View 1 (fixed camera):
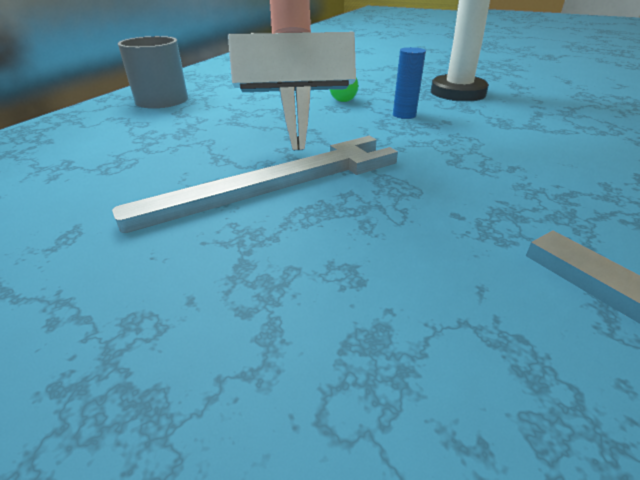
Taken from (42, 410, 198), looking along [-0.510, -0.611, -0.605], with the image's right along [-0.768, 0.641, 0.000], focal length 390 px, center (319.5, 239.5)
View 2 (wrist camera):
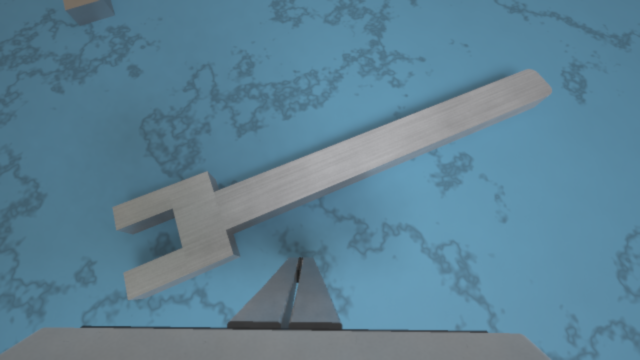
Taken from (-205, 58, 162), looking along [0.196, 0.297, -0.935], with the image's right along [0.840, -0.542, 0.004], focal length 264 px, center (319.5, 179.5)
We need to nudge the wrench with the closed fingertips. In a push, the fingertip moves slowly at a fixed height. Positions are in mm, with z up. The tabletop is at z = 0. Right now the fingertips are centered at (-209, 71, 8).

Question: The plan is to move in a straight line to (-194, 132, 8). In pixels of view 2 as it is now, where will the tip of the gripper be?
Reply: (271, 164)

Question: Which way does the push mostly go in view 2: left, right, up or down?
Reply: up

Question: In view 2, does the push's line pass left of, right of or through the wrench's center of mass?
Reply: Left of it

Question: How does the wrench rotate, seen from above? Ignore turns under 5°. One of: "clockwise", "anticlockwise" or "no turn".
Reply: clockwise
